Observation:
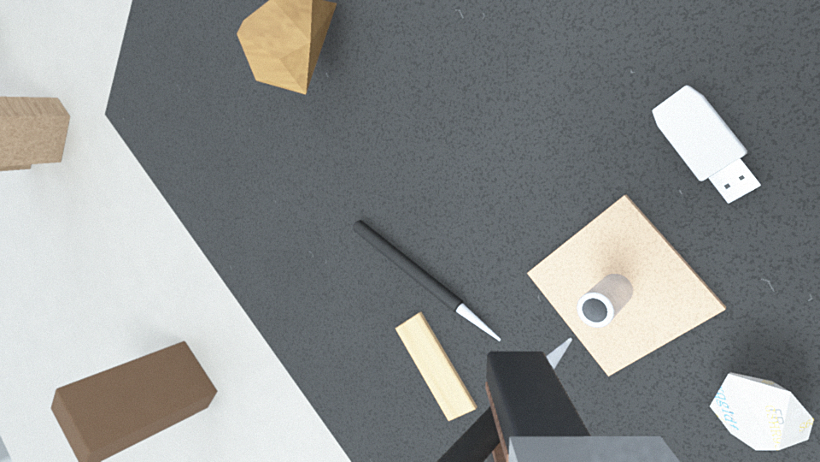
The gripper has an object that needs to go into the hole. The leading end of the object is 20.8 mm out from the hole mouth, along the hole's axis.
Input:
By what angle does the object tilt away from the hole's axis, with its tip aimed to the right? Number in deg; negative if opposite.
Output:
-1

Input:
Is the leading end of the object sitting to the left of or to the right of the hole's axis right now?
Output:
Left

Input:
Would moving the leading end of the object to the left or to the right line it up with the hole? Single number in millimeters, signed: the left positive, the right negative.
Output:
-1.9

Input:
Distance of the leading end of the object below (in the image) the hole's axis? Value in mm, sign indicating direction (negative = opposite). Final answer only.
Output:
+4.9

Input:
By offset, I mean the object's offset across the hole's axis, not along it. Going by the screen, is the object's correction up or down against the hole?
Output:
The correction is up on the screen.

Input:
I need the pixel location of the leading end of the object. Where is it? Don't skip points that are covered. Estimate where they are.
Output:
(570, 339)

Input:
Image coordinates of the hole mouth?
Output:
(594, 310)

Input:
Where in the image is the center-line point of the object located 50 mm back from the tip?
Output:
(513, 403)

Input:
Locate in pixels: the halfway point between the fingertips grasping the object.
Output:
(513, 400)

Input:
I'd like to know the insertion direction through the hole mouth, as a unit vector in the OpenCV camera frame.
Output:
[0.59, -0.18, 0.79]

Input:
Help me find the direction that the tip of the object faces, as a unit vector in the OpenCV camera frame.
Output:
[0.57, -0.20, 0.80]

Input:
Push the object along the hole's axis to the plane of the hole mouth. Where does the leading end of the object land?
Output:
(588, 321)
